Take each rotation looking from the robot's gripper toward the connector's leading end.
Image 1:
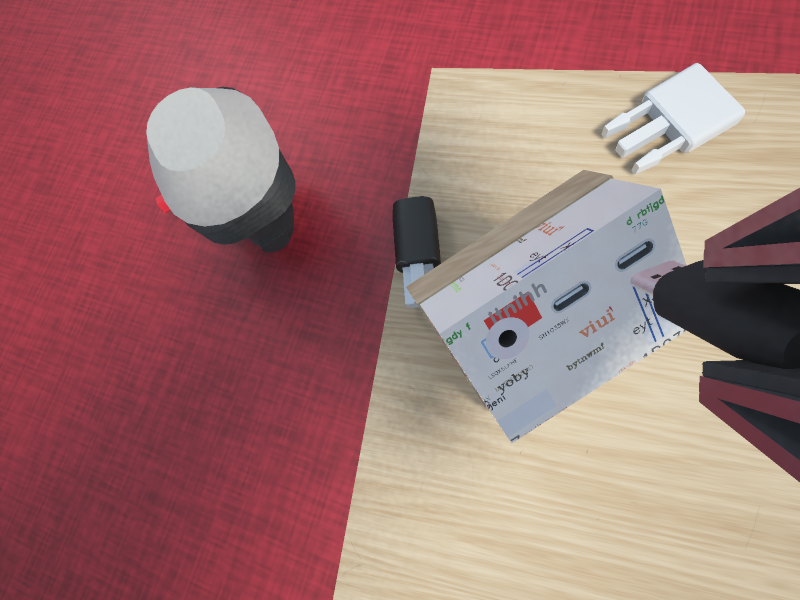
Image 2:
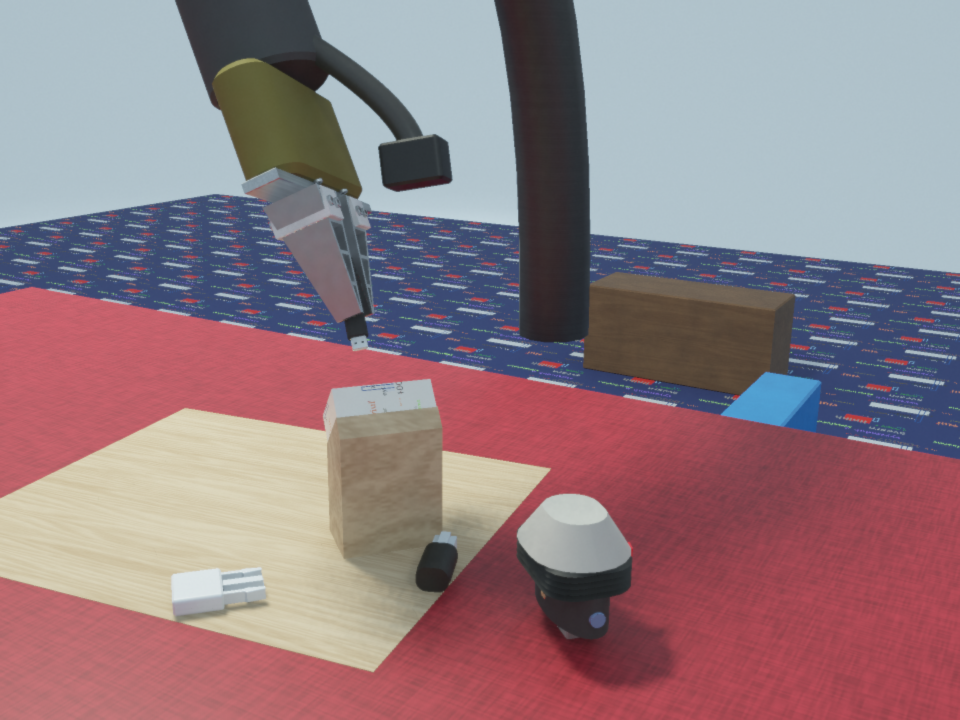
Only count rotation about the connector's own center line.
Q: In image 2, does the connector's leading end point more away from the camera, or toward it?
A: toward
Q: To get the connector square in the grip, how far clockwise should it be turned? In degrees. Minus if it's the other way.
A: +22
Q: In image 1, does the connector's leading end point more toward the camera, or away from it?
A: away
